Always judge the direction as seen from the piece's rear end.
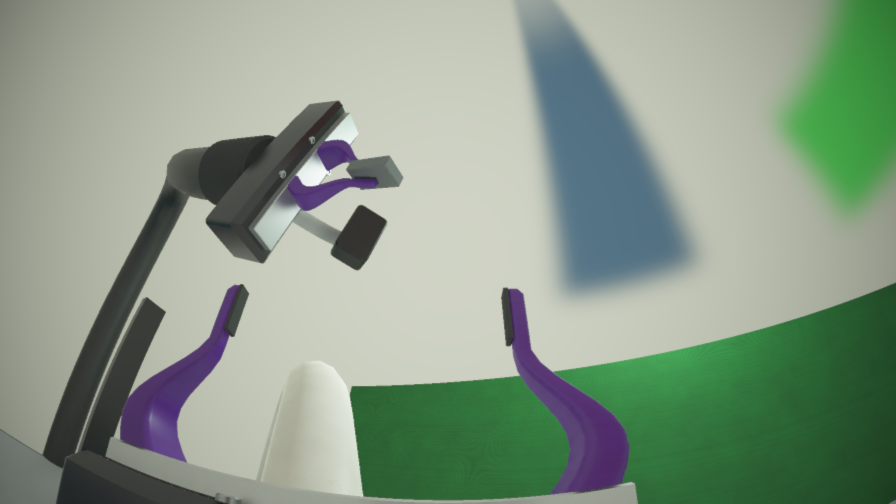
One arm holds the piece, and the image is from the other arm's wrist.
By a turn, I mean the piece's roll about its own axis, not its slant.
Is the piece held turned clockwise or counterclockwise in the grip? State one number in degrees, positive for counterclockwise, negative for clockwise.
-5
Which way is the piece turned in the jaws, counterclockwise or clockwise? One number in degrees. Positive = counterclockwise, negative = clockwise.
-5
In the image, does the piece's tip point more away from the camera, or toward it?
toward
